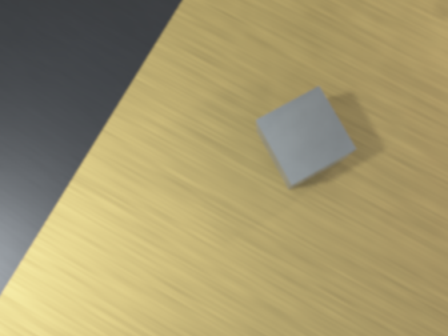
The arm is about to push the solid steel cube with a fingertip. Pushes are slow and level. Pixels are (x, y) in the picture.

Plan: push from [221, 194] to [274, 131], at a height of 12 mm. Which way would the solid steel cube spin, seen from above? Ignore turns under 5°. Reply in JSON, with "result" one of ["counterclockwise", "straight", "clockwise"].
{"result": "clockwise"}
